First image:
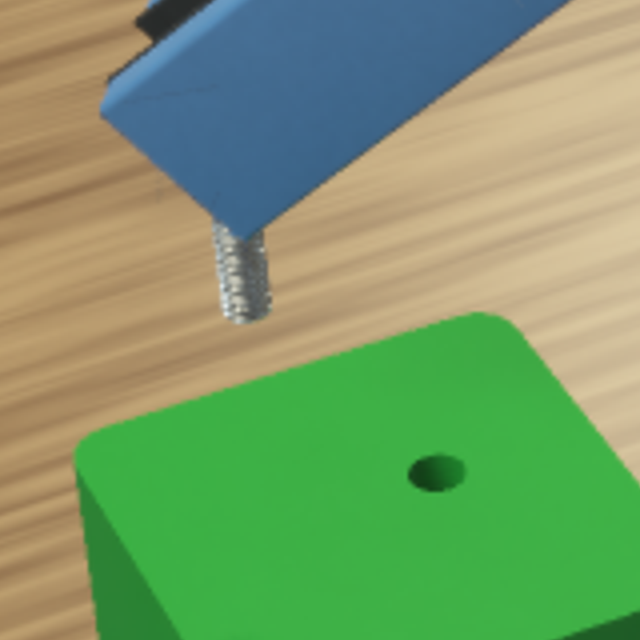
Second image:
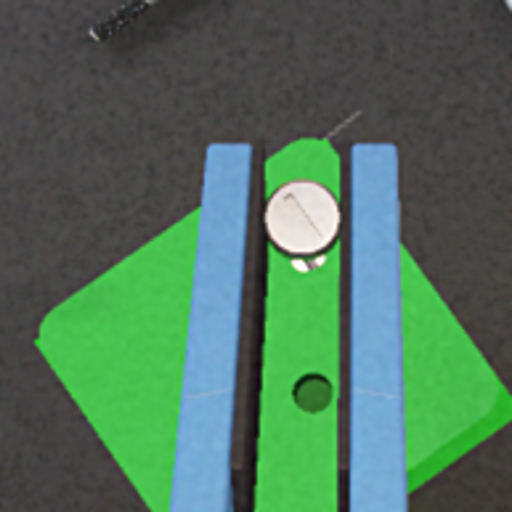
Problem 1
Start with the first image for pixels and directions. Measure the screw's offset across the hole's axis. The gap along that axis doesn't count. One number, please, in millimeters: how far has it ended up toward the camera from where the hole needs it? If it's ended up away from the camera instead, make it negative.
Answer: -2.7 mm
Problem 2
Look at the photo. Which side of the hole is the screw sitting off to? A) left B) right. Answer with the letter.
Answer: A
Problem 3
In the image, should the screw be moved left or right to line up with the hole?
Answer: Right
